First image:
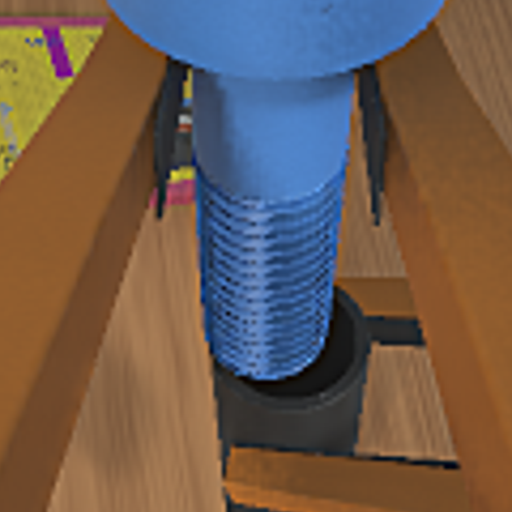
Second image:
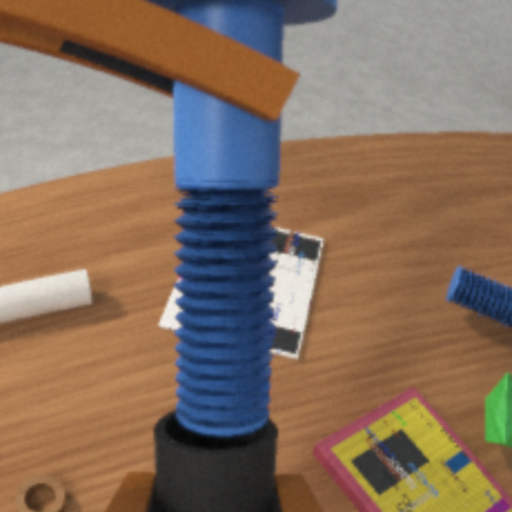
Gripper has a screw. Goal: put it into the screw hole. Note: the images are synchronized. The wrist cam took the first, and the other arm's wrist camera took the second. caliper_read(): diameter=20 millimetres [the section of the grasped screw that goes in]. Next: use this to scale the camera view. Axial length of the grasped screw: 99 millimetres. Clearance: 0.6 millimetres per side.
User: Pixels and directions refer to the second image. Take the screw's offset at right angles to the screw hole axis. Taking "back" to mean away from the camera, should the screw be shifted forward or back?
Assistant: forward
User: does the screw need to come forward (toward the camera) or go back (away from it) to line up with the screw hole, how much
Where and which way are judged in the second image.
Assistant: forward, 4.2 mm
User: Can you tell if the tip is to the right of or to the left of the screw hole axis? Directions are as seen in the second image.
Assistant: Right
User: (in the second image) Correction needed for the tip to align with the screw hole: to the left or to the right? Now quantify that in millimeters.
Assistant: 1.4 mm left
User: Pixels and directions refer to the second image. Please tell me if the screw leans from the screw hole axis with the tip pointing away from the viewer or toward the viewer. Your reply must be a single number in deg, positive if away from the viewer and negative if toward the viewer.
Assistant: 1
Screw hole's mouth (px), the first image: [290, 339]
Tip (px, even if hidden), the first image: [265, 326]
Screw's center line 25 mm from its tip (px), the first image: [267, 241]
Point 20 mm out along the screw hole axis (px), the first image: [291, 273]
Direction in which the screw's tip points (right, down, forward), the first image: [-0.02, 0.70, 0.72]
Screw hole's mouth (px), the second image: [216, 426]
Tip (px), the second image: [222, 417]
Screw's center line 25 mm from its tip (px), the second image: [225, 301]
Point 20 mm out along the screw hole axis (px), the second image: [217, 332]
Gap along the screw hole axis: 0.3 mm
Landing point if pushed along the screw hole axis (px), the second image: [222, 418]
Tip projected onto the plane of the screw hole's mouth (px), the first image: [265, 327]
